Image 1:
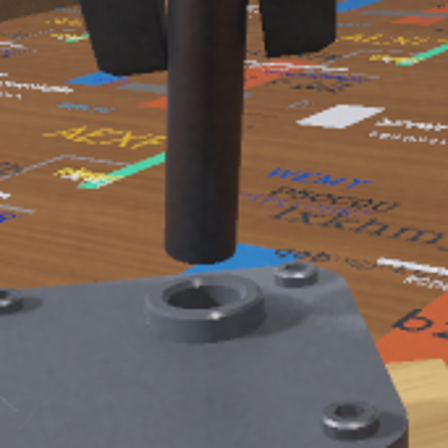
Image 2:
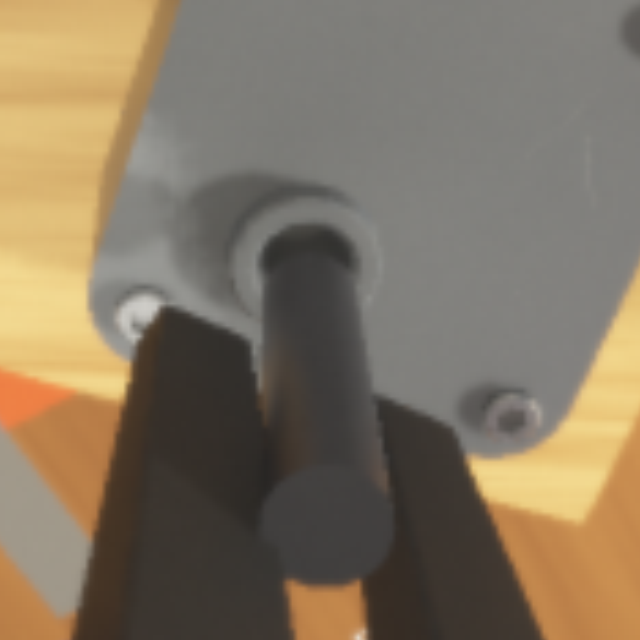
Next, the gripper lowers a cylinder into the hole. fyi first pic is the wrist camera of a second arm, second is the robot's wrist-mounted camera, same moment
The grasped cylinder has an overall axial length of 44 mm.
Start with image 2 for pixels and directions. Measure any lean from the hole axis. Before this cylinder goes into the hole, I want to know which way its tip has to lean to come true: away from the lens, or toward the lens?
Toward the lens
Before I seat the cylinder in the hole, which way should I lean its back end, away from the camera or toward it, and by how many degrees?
Away from the camera, by 10.9 degrees.
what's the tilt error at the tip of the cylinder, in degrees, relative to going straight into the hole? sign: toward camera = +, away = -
-10.9°
